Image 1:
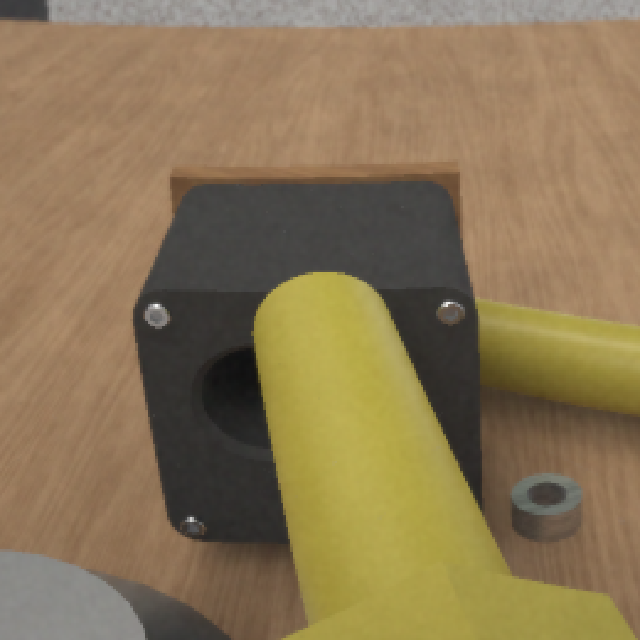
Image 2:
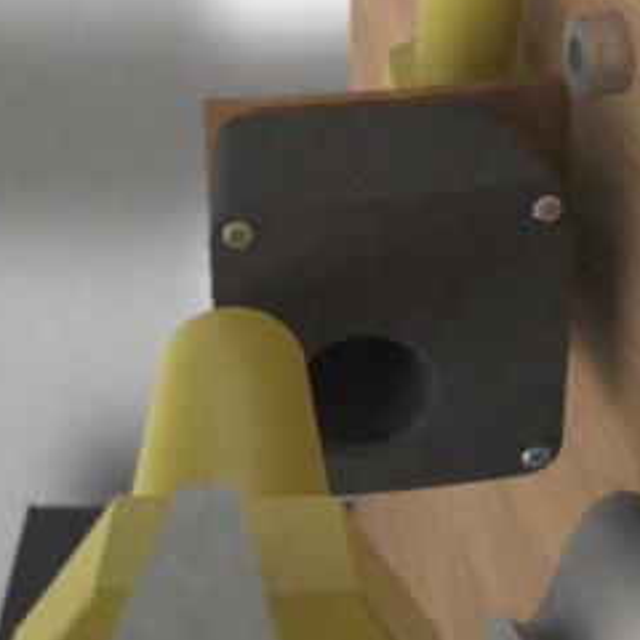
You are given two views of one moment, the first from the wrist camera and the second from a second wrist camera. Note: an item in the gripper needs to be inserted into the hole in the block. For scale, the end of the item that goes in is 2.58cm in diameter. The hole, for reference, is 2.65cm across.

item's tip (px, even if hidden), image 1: (321, 326)
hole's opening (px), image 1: (264, 404)
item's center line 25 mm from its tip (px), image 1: (342, 396)
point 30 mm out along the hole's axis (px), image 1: (252, 493)
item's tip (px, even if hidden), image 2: (233, 367)
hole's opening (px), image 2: (362, 397)
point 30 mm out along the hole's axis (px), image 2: (381, 483)
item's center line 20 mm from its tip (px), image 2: (232, 407)
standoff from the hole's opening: 8.0 mm
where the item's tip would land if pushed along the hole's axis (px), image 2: (233, 347)
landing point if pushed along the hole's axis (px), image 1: (322, 306)
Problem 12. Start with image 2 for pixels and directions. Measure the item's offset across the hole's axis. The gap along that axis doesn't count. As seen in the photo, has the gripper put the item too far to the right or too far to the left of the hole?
It has put it too far to the left.
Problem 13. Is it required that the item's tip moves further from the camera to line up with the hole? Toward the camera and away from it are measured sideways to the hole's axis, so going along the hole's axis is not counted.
yes
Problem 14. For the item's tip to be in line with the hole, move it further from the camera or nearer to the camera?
further
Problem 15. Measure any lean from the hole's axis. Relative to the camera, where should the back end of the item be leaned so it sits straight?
Away from the camera
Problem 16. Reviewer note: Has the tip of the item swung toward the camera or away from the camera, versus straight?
The tip has swung 9.8° away from the camera.
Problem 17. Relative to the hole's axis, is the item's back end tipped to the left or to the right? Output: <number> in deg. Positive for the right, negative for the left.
0.8
